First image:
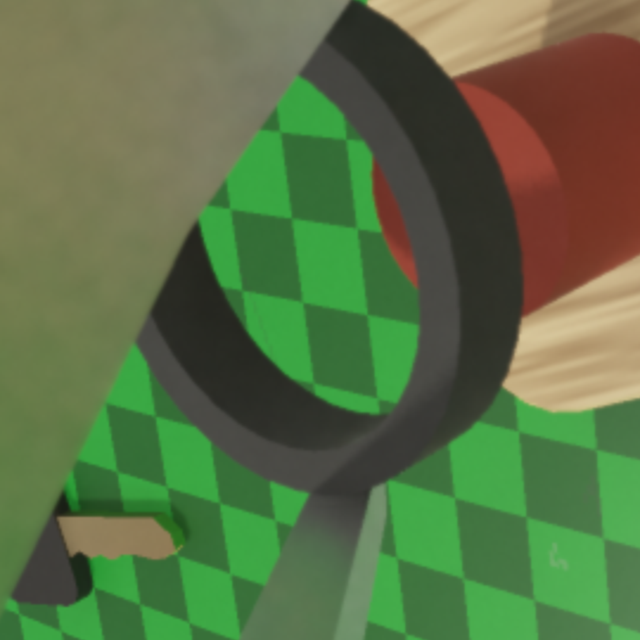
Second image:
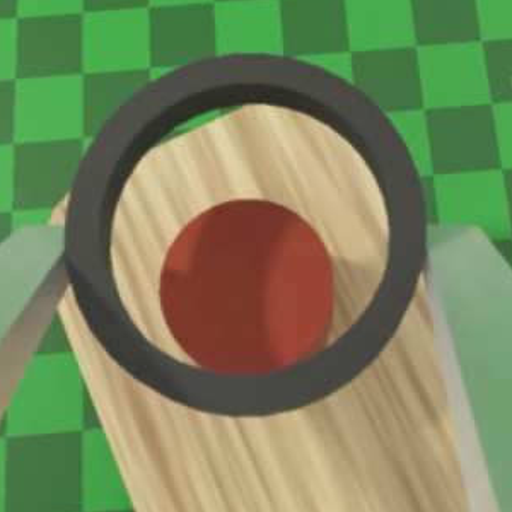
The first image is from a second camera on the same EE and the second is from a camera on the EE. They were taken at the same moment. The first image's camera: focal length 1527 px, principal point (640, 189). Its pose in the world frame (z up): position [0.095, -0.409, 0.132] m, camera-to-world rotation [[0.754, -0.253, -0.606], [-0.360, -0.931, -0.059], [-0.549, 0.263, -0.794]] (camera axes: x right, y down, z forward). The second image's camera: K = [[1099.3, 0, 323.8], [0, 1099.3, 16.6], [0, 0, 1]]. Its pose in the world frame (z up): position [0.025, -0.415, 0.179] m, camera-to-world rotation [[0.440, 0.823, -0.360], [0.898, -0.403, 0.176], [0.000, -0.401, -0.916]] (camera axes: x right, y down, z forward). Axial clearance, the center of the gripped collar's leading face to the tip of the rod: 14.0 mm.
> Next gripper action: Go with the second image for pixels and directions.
It's lined up and straight, so guide it straight on.
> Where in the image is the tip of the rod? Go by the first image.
(465, 205)
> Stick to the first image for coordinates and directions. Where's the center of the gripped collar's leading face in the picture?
(330, 228)
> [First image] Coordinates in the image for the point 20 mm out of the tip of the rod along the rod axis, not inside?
(310, 271)
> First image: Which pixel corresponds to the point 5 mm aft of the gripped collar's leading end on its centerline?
(288, 245)
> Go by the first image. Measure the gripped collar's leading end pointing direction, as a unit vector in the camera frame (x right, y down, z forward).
[0.55, -0.26, 0.79]
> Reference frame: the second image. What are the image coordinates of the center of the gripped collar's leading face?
(250, 236)
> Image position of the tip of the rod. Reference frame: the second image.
(246, 284)
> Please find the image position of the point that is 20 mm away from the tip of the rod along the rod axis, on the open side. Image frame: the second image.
(235, 254)
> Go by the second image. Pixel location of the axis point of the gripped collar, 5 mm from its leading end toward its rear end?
(247, 226)
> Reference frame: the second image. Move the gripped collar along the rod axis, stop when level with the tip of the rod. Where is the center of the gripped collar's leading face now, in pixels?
(256, 258)
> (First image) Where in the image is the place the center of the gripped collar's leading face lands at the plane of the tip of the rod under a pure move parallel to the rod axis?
(436, 185)
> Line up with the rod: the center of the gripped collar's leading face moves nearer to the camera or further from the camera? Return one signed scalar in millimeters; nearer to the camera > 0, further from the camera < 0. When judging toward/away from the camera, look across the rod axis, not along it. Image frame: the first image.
+2.5
